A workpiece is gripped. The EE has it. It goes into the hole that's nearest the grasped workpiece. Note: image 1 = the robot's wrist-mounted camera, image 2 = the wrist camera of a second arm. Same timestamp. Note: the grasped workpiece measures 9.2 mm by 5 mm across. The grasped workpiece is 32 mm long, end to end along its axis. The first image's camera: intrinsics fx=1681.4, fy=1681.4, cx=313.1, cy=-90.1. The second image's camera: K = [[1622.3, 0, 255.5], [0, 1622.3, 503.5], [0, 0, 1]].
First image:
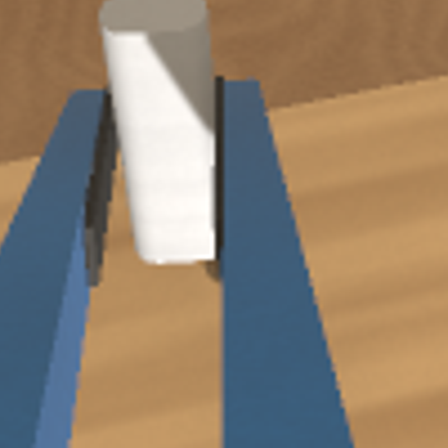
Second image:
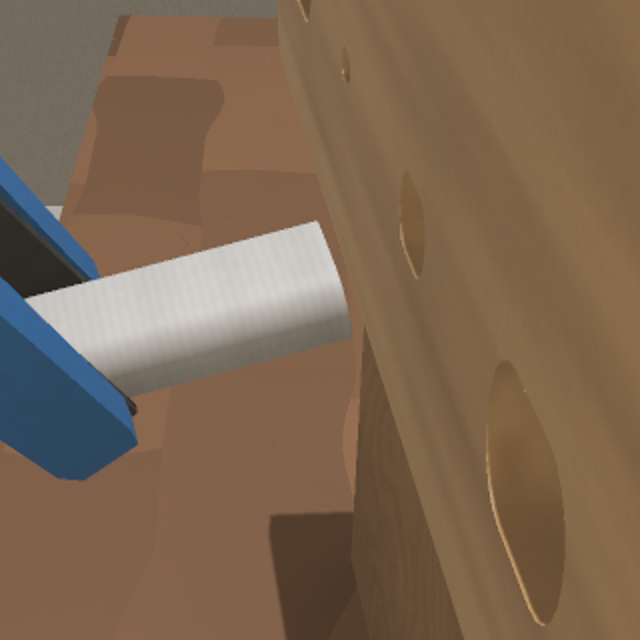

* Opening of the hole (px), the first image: [250, 256]
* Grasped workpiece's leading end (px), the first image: [181, 240]
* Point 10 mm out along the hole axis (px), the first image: [258, 212]
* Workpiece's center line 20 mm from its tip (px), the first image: [164, 105]
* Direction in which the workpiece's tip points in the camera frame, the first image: [0.02, 0.74, 0.67]
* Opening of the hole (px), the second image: [411, 224]
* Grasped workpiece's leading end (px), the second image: [333, 278]
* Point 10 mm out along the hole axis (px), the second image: [264, 227]
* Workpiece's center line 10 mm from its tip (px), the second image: [182, 319]
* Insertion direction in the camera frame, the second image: [1.00, -0.04, 0.08]
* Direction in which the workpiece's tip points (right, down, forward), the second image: [0.97, -0.26, 0.01]
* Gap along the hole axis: 6.2 mm
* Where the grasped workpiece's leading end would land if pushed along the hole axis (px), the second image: [430, 276]
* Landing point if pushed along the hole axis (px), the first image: [178, 267]
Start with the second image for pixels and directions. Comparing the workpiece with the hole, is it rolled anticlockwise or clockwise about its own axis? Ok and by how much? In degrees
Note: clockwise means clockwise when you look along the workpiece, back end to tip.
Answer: Clockwise, 13 deg
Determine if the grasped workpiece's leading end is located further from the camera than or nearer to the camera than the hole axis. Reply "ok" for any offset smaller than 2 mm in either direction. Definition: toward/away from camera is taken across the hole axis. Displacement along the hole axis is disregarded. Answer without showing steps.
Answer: Nearer
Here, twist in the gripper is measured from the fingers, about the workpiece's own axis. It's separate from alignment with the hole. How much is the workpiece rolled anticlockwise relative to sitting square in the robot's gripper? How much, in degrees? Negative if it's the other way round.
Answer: 0
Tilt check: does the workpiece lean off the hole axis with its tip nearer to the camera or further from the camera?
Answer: Nearer
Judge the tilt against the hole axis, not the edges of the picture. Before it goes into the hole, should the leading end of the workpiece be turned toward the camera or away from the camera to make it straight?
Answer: away
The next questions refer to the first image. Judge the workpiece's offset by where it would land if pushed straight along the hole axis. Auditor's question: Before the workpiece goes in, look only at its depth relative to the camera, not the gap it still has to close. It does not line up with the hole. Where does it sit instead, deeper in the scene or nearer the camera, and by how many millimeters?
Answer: Nearer the camera, 2.3 mm
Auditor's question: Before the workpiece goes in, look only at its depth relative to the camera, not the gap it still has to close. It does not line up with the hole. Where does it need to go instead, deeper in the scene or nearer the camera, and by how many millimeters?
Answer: Deeper in the scene, 2.3 mm
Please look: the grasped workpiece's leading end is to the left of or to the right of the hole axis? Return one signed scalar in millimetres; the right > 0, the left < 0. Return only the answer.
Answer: -7.1
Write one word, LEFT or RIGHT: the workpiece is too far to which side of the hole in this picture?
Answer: LEFT
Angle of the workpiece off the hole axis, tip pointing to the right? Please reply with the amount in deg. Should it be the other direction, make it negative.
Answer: 8
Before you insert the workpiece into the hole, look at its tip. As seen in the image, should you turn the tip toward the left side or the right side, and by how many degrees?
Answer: The left side, 8 degrees
